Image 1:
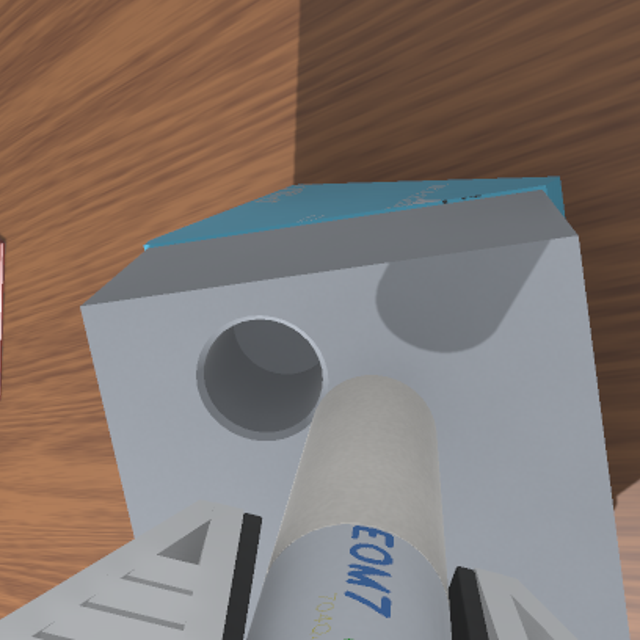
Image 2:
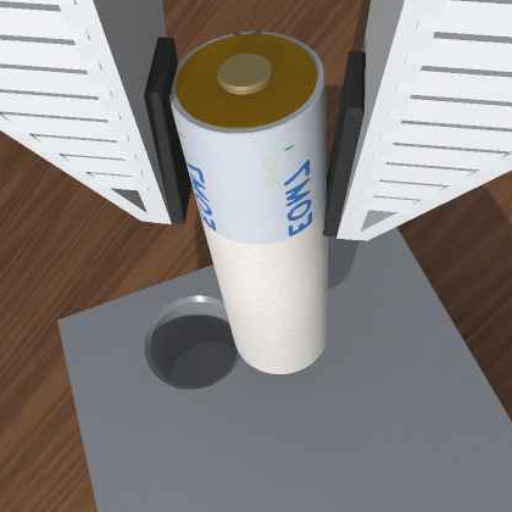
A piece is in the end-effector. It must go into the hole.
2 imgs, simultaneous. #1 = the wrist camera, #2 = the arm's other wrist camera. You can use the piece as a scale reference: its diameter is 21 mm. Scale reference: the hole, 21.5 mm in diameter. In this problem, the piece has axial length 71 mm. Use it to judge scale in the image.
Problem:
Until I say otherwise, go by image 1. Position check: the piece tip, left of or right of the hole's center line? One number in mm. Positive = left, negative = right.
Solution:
-20.9
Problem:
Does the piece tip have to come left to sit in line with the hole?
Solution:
Yes
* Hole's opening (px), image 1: (261, 379)
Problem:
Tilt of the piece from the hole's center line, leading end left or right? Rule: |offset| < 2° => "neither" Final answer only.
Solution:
neither
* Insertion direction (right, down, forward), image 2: [0.08, 0.52, 0.85]
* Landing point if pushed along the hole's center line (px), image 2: (282, 345)
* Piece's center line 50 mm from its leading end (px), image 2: (259, 179)
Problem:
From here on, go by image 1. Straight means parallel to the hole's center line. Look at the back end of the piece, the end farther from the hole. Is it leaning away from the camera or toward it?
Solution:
Toward it
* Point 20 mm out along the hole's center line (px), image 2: (178, 303)
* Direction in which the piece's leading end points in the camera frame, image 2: [0.10, 0.59, 0.80]
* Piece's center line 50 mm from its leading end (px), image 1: (351, 634)
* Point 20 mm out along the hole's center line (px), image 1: (238, 435)
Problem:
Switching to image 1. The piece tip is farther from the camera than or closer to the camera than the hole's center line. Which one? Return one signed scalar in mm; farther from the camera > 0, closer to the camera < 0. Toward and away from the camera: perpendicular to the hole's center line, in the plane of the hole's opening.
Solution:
0.6
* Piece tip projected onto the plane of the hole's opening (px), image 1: (375, 412)
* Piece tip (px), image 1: (373, 435)
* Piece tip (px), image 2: (280, 331)
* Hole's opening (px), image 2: (194, 340)
